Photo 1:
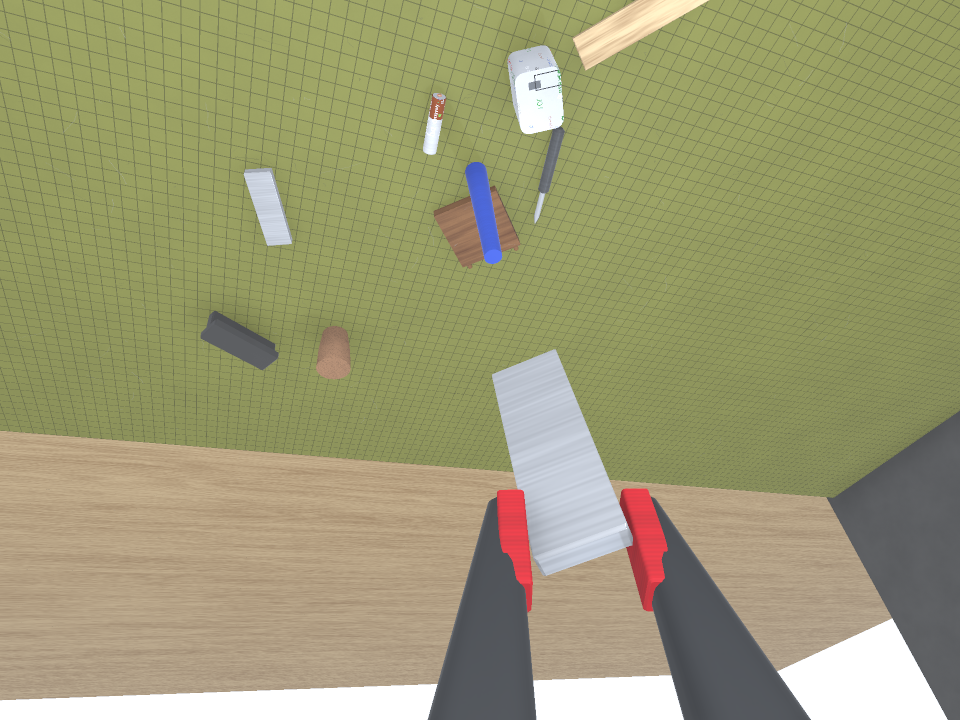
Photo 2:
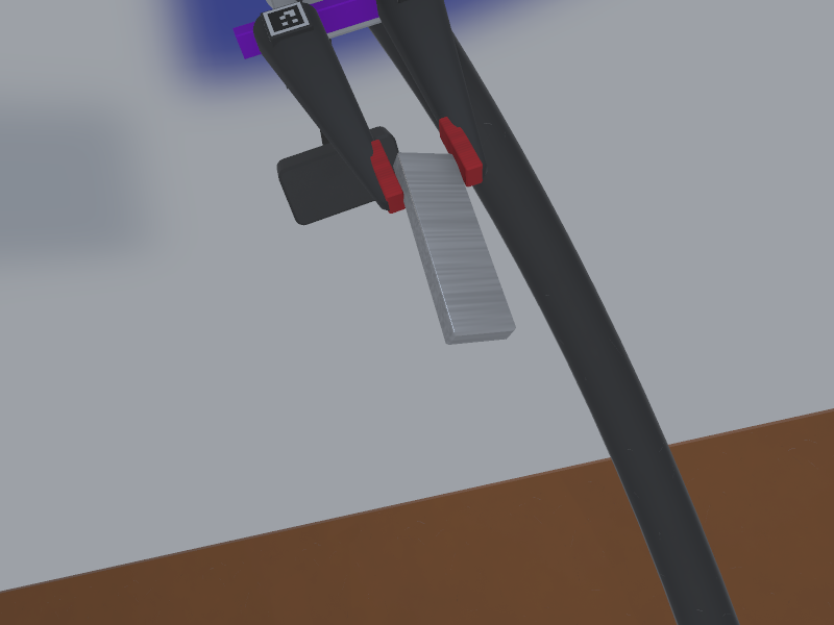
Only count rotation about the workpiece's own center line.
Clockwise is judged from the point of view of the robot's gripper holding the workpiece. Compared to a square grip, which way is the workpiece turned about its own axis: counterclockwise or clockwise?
Counterclockwise

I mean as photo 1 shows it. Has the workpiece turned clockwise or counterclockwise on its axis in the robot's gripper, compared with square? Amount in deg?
Counterclockwise, 22°

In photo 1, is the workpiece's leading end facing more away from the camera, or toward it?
Away

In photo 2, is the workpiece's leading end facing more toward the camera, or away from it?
Toward
